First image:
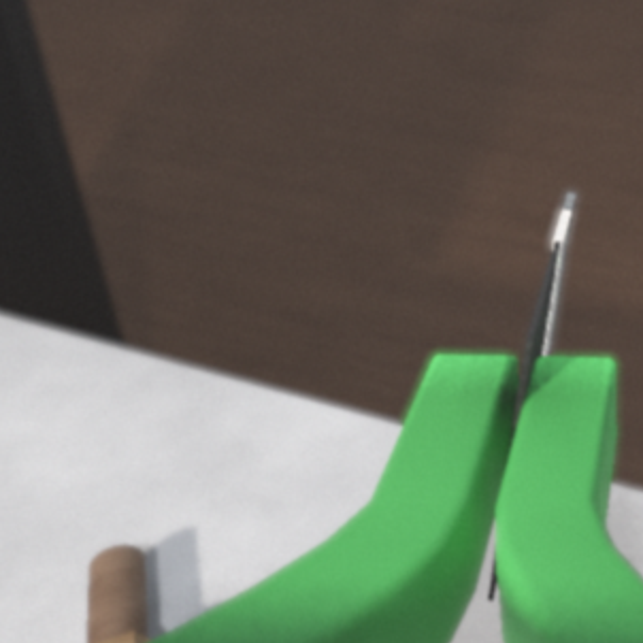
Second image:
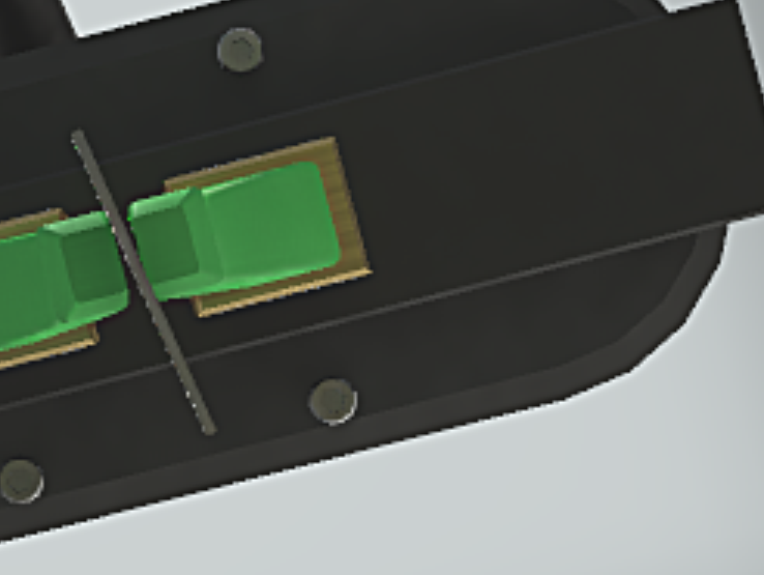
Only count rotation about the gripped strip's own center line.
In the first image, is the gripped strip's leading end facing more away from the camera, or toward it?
Away
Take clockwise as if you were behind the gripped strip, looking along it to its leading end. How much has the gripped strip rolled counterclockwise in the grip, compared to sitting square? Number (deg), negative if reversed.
-10
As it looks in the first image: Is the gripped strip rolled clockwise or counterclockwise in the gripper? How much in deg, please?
Clockwise, 10 degrees
